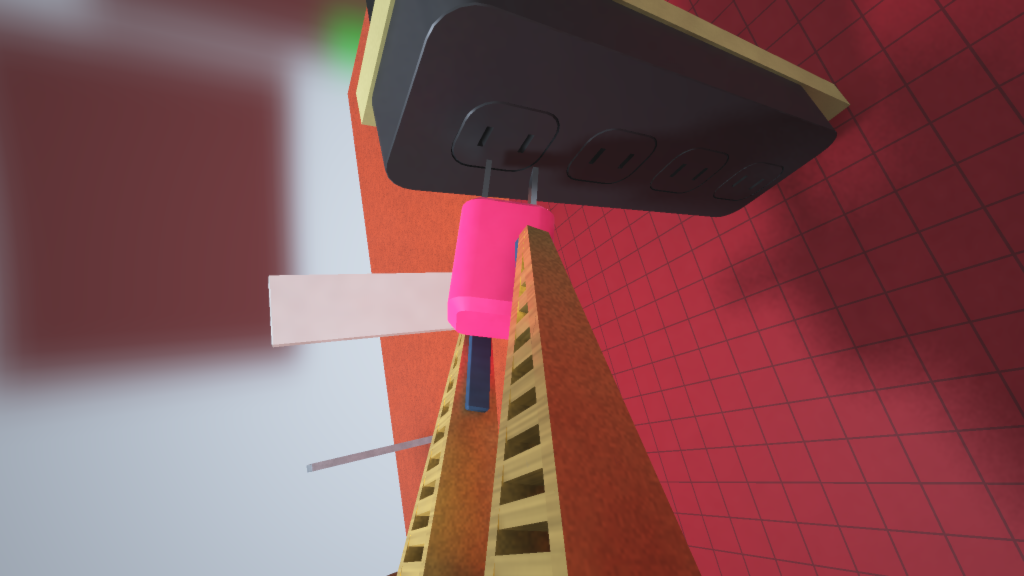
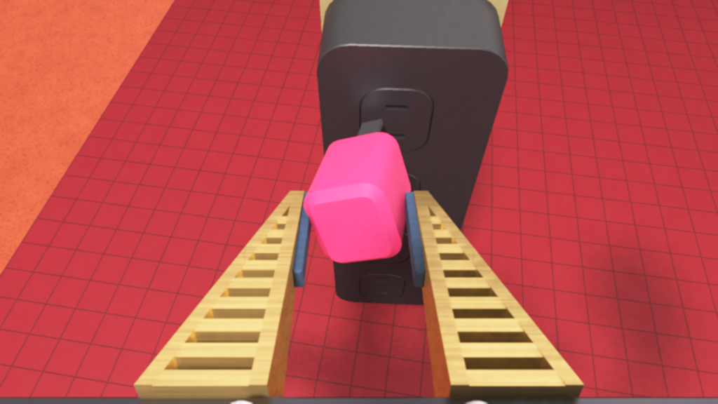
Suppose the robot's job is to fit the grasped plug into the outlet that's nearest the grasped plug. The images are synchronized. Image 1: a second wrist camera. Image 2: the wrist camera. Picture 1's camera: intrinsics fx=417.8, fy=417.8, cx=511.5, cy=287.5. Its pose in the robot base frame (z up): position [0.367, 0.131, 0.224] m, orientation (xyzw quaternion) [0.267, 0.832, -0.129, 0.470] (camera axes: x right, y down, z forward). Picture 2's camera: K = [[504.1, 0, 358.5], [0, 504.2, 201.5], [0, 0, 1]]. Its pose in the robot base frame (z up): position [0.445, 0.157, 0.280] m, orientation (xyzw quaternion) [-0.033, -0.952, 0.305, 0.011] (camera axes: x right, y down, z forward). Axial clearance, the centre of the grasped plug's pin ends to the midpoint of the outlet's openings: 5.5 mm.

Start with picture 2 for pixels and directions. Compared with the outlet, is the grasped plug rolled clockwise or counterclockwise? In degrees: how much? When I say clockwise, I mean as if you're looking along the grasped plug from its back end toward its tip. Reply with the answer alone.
counterclockwise, 20°
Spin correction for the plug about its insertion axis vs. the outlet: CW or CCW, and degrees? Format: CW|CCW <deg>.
CW 20
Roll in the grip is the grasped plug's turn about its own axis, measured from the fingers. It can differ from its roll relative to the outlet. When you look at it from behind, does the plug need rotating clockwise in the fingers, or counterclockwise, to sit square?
clockwise
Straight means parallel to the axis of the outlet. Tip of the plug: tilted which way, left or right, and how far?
7° to the right
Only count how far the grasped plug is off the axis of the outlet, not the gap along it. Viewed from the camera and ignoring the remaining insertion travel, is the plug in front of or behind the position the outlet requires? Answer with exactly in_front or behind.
behind
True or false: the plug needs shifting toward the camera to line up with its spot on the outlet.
True
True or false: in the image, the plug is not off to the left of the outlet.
False
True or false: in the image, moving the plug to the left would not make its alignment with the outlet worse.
False
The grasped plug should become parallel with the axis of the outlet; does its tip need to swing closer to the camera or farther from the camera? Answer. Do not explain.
closer
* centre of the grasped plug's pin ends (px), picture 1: (511, 170)
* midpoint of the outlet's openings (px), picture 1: (506, 140)
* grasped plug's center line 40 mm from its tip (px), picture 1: (498, 303)
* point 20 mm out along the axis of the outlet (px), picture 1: (527, 200)
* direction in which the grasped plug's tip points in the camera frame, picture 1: [0.07, -0.90, 0.42]
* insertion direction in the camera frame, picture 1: [-0.27, -0.89, 0.38]
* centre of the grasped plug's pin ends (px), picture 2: (378, 140)
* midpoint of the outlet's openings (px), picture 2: (395, 122)
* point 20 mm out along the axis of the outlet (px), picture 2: (394, 171)
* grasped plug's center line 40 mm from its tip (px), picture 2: (355, 216)
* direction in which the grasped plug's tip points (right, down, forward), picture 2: [0.17, -0.57, 0.80]
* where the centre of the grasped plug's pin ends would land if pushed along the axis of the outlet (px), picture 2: (379, 127)
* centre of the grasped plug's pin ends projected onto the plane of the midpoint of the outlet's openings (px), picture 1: (506, 155)
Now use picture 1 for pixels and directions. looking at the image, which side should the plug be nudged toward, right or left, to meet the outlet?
right
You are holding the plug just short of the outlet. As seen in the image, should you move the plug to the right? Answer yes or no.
Yes
